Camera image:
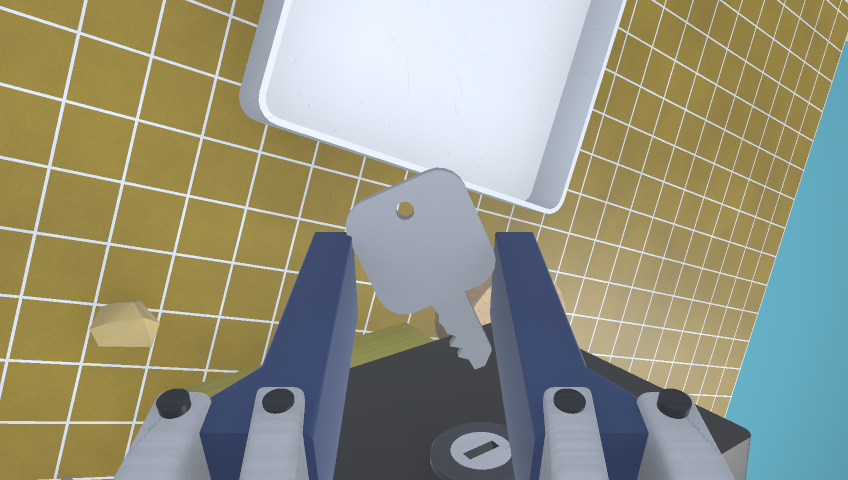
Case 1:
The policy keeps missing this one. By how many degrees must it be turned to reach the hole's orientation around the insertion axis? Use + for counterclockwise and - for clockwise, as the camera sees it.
33°
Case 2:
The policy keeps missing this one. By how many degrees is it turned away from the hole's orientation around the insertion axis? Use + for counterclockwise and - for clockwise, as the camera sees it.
-33°
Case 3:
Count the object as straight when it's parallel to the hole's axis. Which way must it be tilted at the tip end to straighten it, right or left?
left
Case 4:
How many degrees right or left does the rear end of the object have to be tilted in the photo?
22° right.
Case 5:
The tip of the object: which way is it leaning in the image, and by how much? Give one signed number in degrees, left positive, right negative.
-22°
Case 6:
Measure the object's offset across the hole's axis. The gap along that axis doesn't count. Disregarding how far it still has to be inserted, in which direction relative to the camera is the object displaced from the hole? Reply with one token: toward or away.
away
